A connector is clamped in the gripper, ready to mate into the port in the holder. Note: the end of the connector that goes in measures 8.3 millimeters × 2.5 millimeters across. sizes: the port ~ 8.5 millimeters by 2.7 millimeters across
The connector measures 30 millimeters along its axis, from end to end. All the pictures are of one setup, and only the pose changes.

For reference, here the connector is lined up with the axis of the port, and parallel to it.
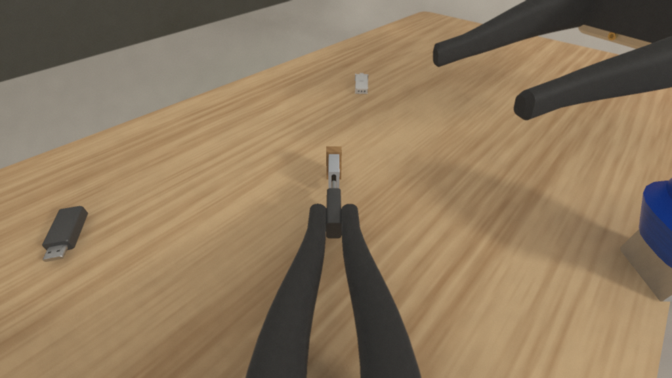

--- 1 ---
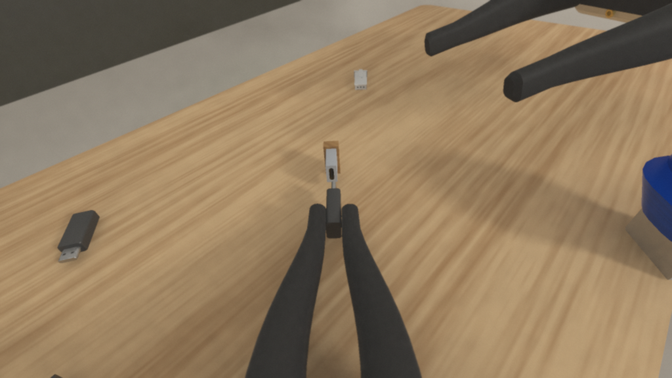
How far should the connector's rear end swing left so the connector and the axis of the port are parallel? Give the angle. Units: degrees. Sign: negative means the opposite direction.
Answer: 0

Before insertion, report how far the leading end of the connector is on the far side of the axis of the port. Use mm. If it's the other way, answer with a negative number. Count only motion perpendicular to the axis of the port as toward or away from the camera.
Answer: 0.9

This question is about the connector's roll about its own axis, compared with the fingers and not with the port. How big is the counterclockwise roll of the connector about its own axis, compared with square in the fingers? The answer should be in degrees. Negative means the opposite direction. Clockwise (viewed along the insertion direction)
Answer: 2
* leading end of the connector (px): x=333, y=186
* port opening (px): x=331, y=174

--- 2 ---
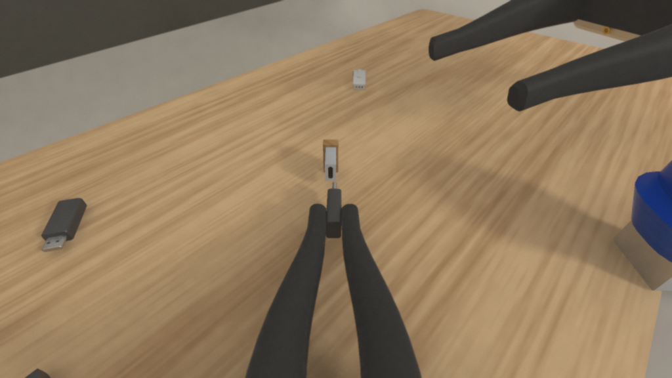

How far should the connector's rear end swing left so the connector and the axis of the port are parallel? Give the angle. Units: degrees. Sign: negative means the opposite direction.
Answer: -1

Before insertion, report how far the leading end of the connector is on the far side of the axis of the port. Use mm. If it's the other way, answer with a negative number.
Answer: 2.6

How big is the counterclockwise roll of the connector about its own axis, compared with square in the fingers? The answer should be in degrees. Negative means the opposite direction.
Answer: 0
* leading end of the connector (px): x=334, y=187
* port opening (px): x=330, y=172

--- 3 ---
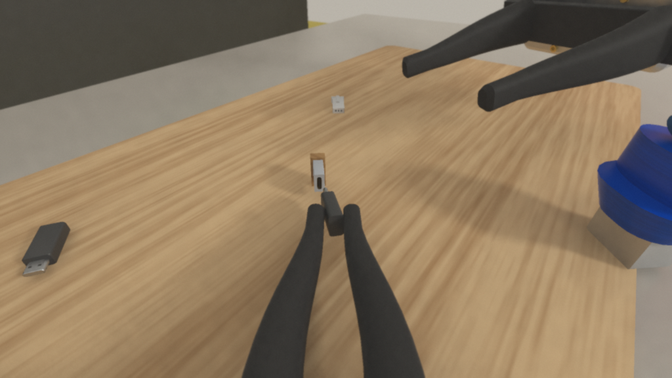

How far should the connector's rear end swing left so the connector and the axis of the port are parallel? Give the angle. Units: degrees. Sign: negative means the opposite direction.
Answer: 7

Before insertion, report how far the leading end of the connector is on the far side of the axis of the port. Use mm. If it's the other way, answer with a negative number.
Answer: -0.2

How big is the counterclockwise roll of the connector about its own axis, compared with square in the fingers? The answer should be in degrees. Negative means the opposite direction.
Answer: 1
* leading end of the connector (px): x=325, y=194
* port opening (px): x=319, y=183

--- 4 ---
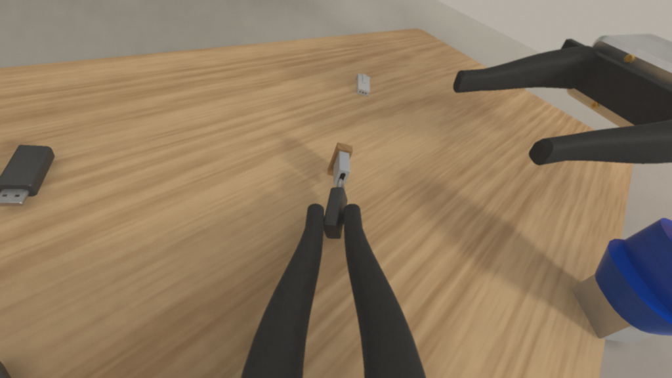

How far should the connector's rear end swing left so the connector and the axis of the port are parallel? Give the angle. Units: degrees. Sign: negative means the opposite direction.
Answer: -9

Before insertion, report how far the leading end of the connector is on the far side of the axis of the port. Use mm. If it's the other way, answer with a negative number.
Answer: -0.1

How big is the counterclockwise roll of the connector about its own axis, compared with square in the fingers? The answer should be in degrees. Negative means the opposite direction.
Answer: 13
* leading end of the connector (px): x=341, y=183
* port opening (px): x=341, y=178

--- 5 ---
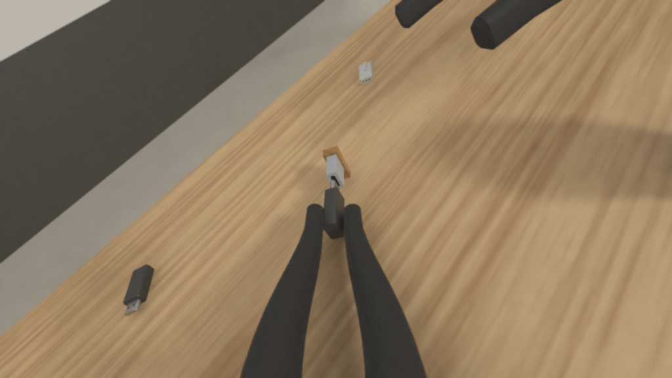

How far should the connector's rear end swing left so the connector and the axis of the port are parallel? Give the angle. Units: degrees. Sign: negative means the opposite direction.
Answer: -2

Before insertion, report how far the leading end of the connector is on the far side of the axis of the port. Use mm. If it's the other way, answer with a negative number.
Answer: 0.0

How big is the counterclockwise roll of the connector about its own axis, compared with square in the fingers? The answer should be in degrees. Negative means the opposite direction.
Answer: 25
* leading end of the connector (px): x=335, y=185
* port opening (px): x=335, y=181

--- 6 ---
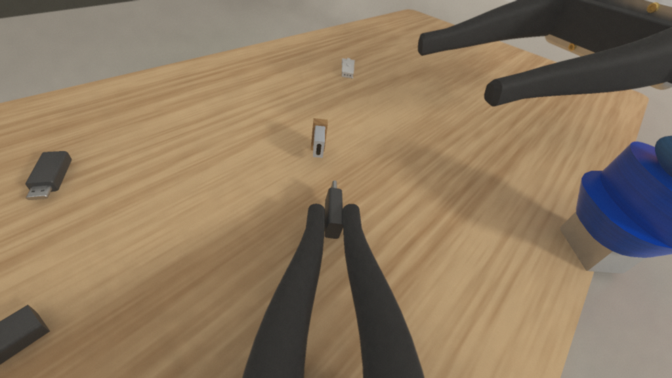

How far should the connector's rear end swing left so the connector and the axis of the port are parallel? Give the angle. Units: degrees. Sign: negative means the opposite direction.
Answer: 0

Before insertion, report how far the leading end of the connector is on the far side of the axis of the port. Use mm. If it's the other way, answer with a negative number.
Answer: 3.5

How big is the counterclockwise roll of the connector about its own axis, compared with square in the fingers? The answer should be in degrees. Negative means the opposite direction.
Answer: -13
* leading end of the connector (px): x=333, y=185
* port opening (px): x=318, y=149

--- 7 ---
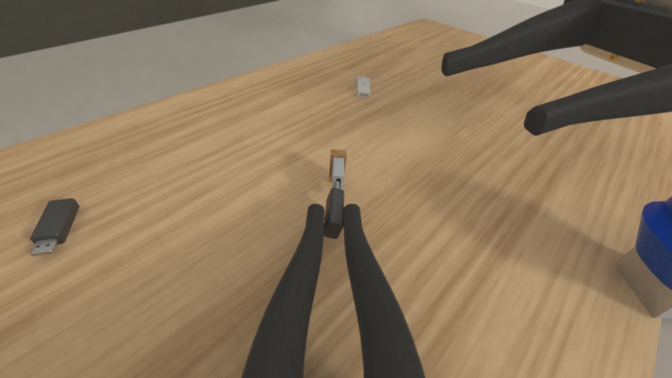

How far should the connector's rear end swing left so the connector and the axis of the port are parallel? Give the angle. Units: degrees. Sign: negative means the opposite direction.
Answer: -2

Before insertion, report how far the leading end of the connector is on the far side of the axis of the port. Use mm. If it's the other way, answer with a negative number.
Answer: -0.2

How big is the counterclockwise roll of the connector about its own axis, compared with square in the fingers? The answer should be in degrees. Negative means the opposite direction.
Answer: -17
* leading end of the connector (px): x=335, y=186
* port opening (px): x=338, y=184
